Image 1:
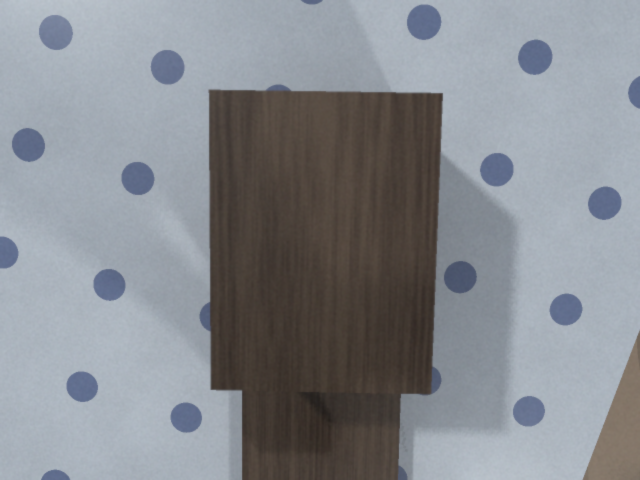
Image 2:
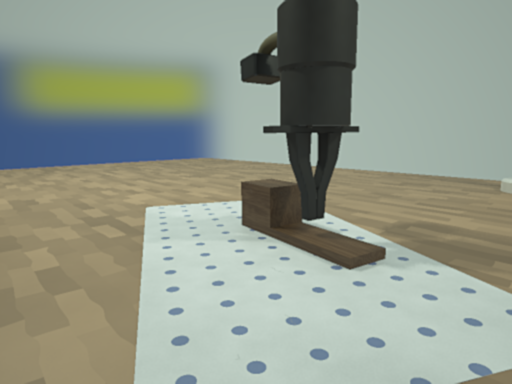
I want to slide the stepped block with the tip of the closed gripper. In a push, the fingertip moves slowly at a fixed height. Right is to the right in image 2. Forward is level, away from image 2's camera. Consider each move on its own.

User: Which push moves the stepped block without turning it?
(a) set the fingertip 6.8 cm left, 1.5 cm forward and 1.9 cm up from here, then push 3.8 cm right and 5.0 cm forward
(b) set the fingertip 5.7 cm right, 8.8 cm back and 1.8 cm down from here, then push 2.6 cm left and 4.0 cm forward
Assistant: (b)

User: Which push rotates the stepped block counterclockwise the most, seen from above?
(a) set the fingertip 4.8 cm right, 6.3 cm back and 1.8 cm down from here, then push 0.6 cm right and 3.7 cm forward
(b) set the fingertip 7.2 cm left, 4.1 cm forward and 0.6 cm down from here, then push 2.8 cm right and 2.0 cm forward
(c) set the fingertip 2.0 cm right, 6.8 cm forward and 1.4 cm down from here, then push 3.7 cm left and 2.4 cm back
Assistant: (a)

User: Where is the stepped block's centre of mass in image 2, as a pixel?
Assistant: (282, 213)

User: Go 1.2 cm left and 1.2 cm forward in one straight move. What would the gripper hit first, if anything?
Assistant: Nothing

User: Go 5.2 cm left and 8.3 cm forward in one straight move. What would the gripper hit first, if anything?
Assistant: The stepped block

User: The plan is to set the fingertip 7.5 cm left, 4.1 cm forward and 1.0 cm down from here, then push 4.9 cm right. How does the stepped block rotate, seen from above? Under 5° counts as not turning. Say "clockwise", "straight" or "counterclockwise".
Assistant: clockwise

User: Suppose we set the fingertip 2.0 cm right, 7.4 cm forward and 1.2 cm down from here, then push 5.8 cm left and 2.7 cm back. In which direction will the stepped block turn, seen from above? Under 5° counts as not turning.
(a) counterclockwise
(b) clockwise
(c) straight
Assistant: a

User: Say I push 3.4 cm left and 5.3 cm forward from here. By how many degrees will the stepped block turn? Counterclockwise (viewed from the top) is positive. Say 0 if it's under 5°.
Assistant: 0

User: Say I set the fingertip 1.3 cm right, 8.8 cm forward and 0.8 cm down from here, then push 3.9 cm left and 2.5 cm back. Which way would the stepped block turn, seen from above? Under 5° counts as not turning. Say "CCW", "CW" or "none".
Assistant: CCW

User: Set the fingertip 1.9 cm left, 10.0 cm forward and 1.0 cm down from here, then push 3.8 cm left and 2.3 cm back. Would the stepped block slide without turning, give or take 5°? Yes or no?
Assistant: No

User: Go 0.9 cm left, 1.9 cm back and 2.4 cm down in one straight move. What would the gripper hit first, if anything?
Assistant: The stepped block

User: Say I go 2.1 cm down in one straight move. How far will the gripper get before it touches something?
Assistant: About 1.6 cm
